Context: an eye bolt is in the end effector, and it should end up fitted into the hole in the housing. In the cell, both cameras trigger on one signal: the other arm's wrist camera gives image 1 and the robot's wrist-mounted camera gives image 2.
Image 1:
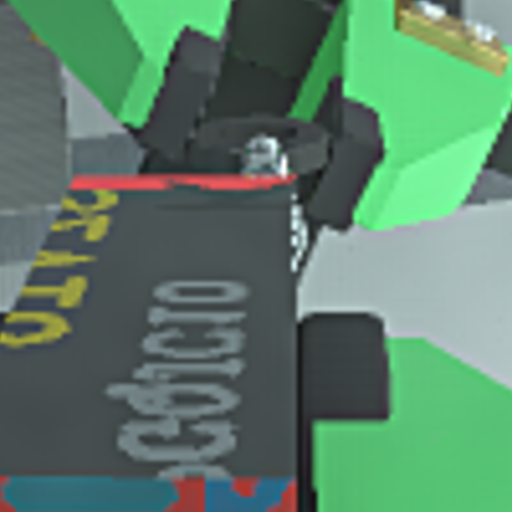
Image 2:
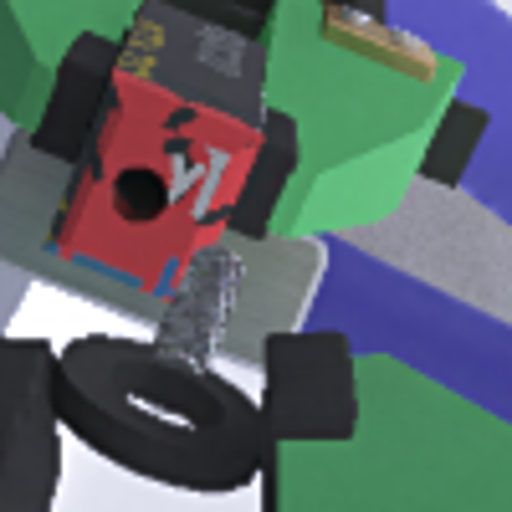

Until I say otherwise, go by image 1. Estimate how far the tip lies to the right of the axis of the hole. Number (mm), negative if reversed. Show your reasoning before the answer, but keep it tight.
Tip at (280, 240), hole at (176, 294)
Gap along the axis ≈ 24.9 mm
Pushed straight in, it lands at (277, 334)
Its miss has a component of 104.8 px right
Scale that way ≈ 12.73 px/mm
Offset = 104.8 / 12.73 = 8.2 mm
Final answer: 8.2
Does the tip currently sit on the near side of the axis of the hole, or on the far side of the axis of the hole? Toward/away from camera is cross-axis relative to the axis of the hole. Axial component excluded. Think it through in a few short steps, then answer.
Tip at (280, 240), hole at (176, 294)
Gap along the axis ≈ 24.9 mm
Pushed straight in, it lands at (277, 334)
Its miss has a component of 27.2 px to the far side
Scale that way ≈ 11.98 px/mm
Offset = 27.2 / 11.98 = 2.3 mm
Final answer: far side
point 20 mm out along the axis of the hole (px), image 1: (192, 221)
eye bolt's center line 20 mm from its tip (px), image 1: (267, 181)
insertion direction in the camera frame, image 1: [-0.04, 0.33, -0.94]
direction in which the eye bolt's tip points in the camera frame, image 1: [0.04, 0.34, -0.94]
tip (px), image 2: (215, 270)
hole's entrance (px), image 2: (139, 195)
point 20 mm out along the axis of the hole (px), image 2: (123, 252)
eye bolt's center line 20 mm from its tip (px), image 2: (186, 343)
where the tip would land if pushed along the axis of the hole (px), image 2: (223, 196)
